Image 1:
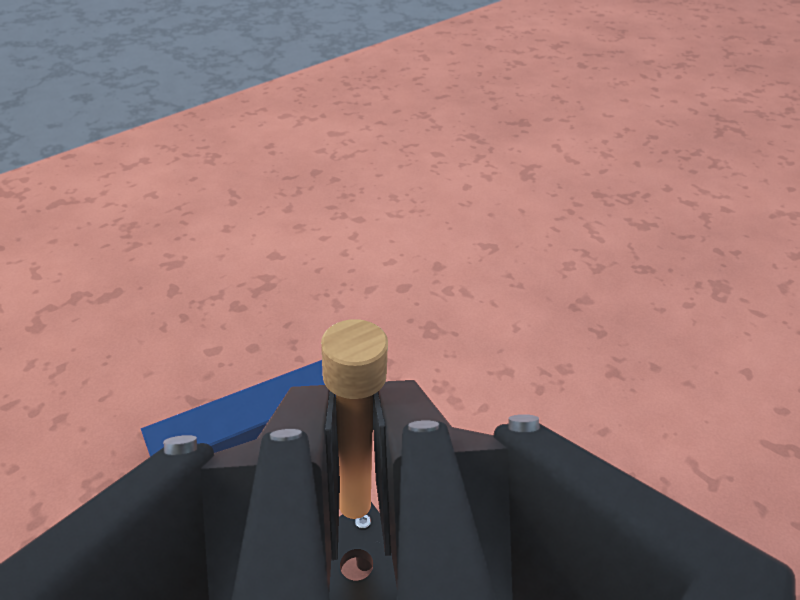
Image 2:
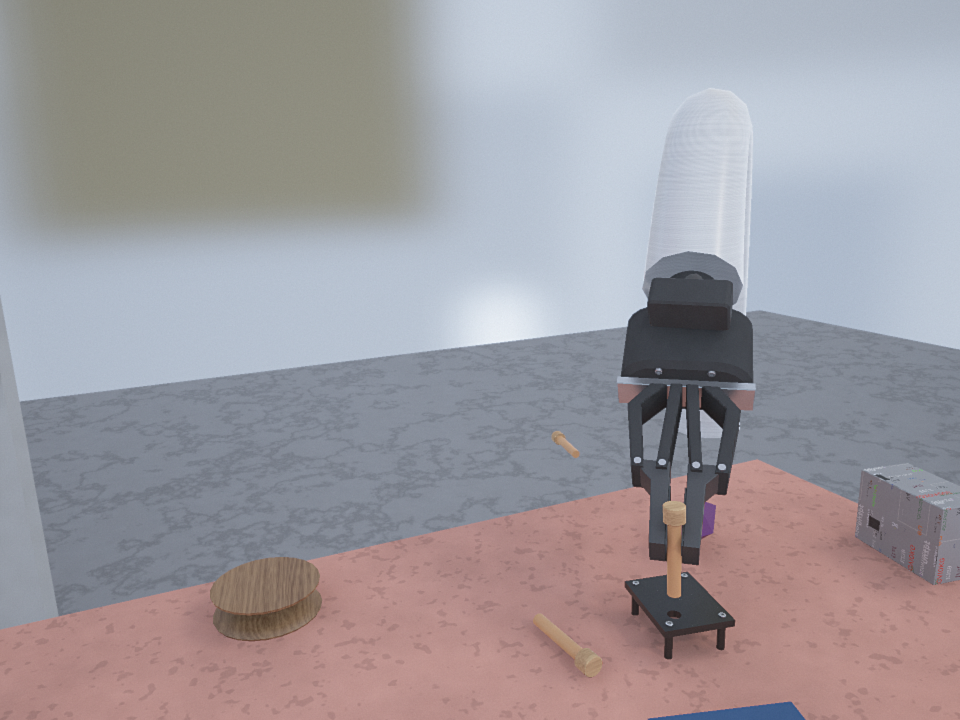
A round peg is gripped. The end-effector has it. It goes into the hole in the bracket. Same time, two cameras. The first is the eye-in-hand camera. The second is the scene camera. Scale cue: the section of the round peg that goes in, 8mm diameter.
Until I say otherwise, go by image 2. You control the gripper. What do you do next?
Move the round peg 0.5 mm right and 6.5 mm away from the camera. Then guide it straight in.
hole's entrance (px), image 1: (356, 564)
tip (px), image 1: (354, 504)
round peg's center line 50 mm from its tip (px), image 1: (354, 365)
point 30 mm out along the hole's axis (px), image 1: (352, 499)
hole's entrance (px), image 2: (674, 614)
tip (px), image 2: (674, 594)
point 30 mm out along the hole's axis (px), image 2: (676, 569)
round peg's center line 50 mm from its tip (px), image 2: (674, 516)
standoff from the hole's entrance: 17.6 mm
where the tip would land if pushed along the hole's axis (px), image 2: (673, 620)
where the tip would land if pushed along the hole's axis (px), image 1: (356, 541)
